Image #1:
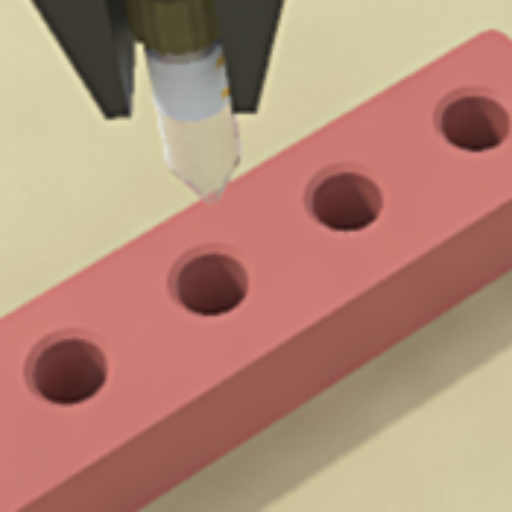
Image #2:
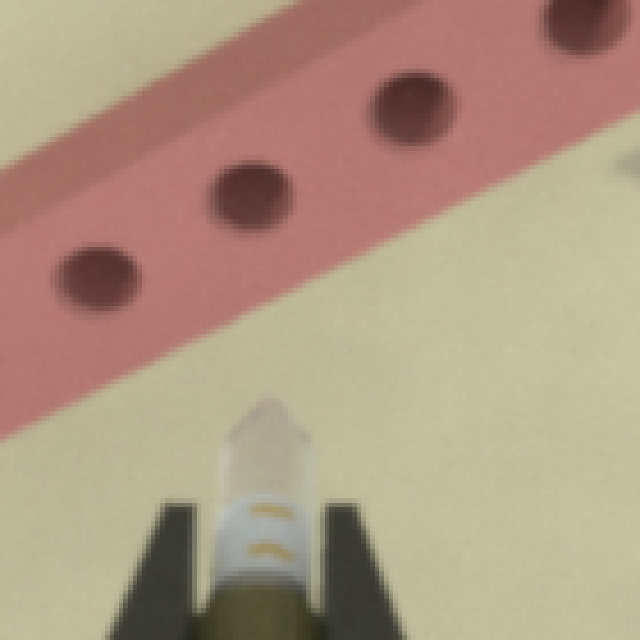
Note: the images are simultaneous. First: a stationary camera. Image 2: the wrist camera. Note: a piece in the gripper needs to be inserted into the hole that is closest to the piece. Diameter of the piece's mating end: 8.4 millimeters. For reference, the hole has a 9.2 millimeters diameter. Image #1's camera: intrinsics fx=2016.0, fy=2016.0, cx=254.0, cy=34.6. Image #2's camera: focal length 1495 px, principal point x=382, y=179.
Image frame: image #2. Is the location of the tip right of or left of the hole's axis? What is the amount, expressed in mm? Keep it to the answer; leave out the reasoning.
Right, 2.4 mm
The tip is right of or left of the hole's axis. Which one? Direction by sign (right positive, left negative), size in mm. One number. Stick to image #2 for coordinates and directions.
2.4
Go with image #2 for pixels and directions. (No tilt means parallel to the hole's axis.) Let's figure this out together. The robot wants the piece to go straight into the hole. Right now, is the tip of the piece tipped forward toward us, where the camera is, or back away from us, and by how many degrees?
Back away from us, 3.4 degrees.
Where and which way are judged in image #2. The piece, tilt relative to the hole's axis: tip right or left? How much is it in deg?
Right, 1.4 deg
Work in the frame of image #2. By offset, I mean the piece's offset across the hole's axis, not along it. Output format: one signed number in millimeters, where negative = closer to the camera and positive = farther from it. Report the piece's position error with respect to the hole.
5.9
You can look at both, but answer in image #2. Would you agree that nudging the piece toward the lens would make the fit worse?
No
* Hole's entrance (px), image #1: x=211, y=280
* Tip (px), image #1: x=211, y=196
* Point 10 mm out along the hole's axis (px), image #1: x=204, y=234
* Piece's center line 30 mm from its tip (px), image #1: x=178, y=10
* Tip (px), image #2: x=271, y=404
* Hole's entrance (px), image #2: x=253, y=202
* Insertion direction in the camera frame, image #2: [-0.05, -0.54, 0.84]
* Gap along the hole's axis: 26.3 mm
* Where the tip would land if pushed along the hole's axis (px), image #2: x=274, y=246
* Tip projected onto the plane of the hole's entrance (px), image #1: x=230, y=320
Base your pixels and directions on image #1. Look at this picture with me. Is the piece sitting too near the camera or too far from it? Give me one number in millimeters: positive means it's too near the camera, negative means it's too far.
+6.2 mm
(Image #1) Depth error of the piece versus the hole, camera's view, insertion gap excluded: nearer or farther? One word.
nearer
